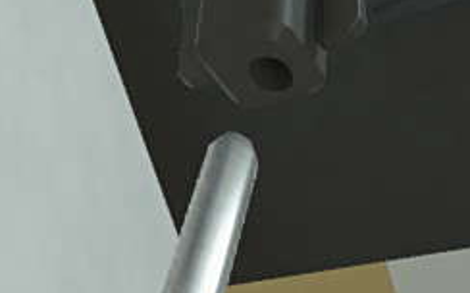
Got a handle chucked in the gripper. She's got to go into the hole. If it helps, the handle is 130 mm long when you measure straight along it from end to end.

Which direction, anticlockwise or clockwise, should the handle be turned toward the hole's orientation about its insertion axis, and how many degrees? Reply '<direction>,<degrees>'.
clockwise,33

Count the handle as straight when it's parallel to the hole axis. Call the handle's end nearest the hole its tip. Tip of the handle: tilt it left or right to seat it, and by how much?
Left by 7°

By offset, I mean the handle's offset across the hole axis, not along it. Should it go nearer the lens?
No

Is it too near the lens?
Yes

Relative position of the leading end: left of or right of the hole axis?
Left

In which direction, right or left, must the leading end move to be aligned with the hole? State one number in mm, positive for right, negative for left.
4.8

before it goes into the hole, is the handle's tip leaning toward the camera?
no

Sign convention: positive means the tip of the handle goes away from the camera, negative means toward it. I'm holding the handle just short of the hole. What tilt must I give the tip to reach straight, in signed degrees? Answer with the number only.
-13
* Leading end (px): (237, 142)
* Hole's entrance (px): (270, 74)
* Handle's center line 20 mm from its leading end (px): (212, 227)
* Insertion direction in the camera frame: [0.14, -0.78, 0.62]
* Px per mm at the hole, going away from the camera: 3.5
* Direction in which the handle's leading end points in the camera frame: [0.26, -0.60, 0.76]
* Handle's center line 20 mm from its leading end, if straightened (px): (227, 247)
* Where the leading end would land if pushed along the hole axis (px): (245, 61)
